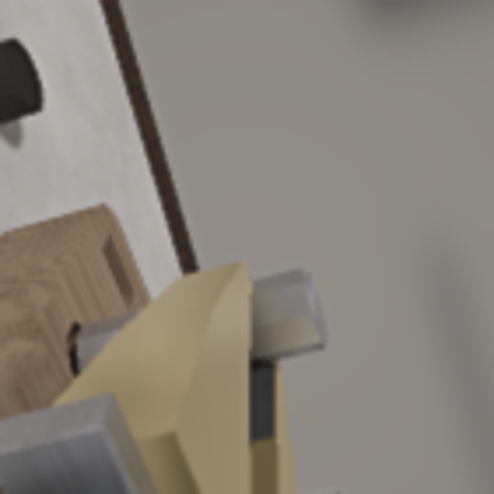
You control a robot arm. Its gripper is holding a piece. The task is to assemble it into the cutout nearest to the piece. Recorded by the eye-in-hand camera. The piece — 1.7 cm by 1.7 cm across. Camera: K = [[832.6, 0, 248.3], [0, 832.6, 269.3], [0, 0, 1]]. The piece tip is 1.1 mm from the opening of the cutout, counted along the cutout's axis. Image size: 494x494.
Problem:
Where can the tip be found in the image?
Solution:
(90,365)
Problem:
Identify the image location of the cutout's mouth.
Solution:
(85,360)
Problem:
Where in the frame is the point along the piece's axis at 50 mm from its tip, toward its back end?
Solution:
(302,311)
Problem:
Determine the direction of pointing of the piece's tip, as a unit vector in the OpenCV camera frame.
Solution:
[-0.95, 0.25, 0.16]
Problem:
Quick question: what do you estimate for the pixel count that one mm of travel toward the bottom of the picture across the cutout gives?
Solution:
4.4
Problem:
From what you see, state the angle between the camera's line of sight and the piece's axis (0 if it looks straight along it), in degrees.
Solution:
69 deg
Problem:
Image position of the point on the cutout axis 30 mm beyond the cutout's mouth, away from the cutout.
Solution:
(209,328)
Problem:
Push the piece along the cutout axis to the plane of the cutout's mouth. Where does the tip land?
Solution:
(85,366)
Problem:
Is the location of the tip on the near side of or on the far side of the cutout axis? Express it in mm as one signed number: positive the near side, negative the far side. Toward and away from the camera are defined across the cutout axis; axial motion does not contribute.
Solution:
0.7
